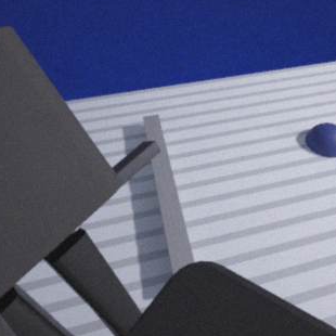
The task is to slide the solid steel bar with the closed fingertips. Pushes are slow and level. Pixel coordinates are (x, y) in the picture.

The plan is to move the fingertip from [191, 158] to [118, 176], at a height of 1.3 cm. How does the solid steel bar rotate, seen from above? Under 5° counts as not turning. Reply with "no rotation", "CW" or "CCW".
CCW
